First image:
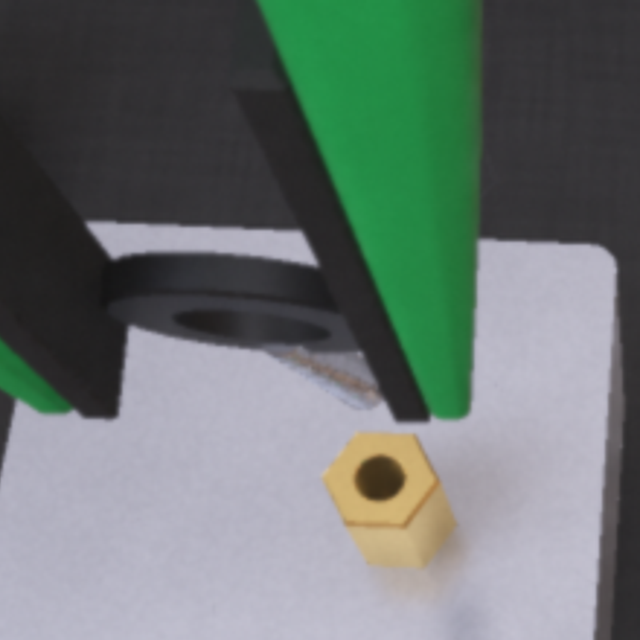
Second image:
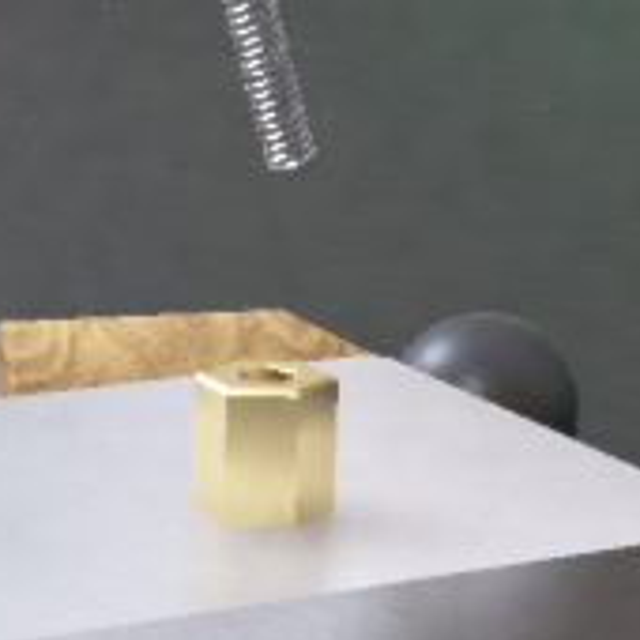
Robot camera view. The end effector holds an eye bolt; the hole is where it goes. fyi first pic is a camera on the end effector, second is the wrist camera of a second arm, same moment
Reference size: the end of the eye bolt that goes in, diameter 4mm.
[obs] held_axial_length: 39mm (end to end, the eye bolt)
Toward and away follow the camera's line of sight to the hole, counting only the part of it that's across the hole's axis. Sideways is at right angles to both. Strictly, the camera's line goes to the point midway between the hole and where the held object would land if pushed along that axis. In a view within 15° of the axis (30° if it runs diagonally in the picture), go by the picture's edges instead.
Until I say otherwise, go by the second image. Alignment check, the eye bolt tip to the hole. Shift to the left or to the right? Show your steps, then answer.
Tip at (291, 160), hole at (266, 374)
Gap along the axis ≈ 17.1 mm
Pushed straight in, it lands at (285, 379)
Its miss has a component of 19.7 px to the right
Scale that way ≈ 12.38 px/mm
Offset = 19.7 / 12.38 = 1.6 mm
Answer: Left
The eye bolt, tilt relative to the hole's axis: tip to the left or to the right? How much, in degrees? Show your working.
Tip at (291, 160)
10 mm back along its center line: (258, 33)
If it were straight, that would be at (295, 23)
The difference has a component of 37.1 px to the left
At about 13.3 px/mm, that's 37.1 / 13.3 = 2.8 mm
Its tail end leans asin(2.8 / 10) = 16° that way, so its tip points to the right
Answer: Right, 16°
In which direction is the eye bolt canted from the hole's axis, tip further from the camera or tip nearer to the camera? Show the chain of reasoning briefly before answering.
If it were straight, the eye bolt would be seen about 81° from end-on
It's seen about 72° from end-on
Its tail end leans 81 - 72 = 9° nearer to the camera, so its tip points further from the camera
Answer: Further
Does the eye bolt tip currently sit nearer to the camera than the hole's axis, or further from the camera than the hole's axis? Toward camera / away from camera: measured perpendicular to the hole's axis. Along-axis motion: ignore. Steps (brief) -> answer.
The second image: tip at (291, 160), hole at (266, 374)
The first image: tip at (364, 388), hole at (380, 477)
Let g be the gap along the axis, d the offset away from the second image's camera, and s the offset to the right in the second image
s ≈ 1.6 mm
In the second image it looks 16.2 mm out along the axis: 0.97 g + 0.24 d = 16.2
In the first image it looks 7.4 mm out along the axis: 0.45 g + 0.75 d + 0.49 s = 7.4
Solving: g = 17.0 mm, d = -1.4 mm
Answer: Nearer
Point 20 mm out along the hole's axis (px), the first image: (331, 378)
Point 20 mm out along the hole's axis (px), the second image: (272, 118)
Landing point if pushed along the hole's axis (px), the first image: (401, 471)
